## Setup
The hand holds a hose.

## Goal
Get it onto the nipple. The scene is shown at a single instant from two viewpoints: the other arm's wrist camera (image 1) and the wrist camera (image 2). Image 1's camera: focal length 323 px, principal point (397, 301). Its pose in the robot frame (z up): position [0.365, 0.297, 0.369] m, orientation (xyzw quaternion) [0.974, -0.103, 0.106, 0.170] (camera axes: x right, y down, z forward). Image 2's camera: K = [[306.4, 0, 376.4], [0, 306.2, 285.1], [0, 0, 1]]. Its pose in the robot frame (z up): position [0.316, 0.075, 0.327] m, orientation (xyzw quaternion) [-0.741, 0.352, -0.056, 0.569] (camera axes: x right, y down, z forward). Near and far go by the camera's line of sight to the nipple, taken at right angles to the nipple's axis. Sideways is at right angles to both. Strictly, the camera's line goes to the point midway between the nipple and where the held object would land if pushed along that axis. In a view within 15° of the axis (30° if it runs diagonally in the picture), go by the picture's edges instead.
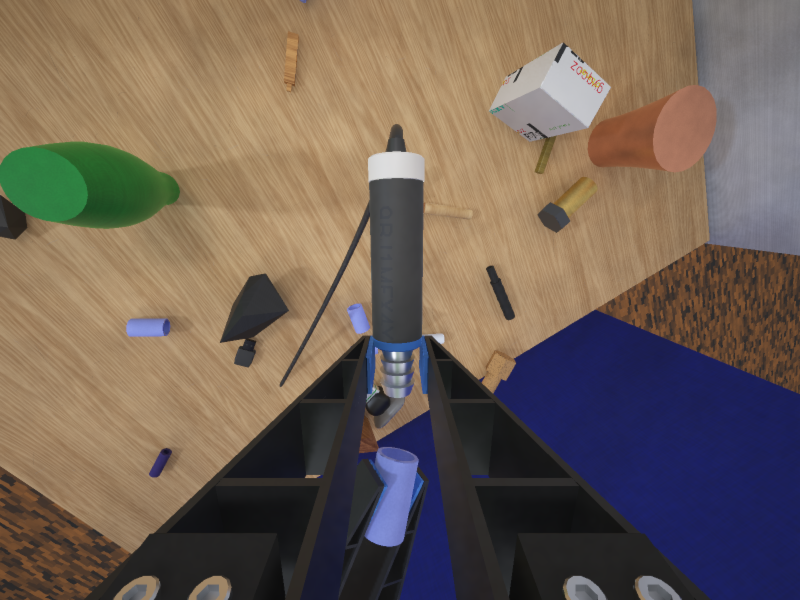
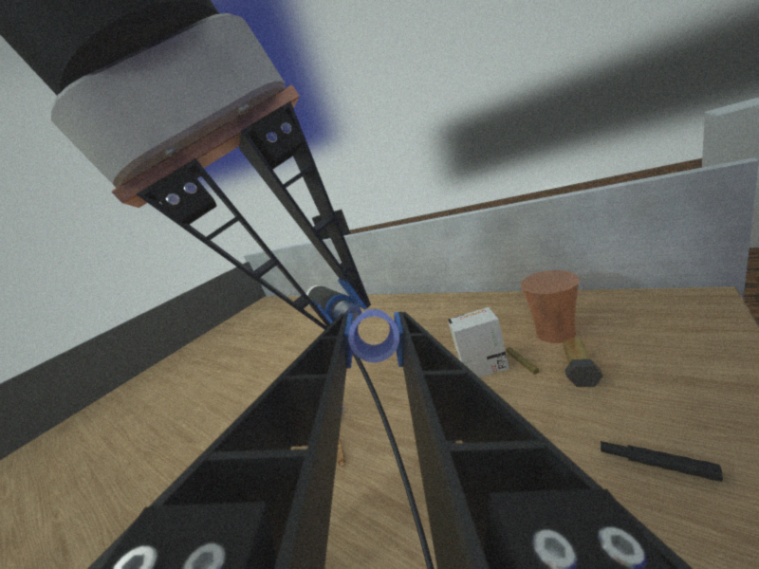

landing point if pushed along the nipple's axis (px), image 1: (397, 391)
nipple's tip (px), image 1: (397, 391)
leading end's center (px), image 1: (398, 454)
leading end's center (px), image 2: (373, 328)

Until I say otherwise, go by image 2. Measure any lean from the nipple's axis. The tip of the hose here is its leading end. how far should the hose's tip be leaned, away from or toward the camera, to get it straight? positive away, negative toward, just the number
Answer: -23°
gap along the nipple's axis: 29.5 mm
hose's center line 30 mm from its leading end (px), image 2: (374, 336)
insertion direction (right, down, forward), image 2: [-0.39, -0.09, 0.92]
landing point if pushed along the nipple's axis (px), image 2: (353, 317)
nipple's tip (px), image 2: (353, 317)
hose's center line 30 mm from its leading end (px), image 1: (383, 528)

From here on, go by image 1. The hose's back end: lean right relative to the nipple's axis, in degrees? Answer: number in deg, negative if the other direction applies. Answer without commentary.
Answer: -12

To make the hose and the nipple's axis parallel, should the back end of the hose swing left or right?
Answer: right

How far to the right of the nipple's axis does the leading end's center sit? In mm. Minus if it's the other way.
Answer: 0.0

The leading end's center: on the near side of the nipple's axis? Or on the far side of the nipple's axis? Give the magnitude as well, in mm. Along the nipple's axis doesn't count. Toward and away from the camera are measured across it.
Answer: 0.0 mm
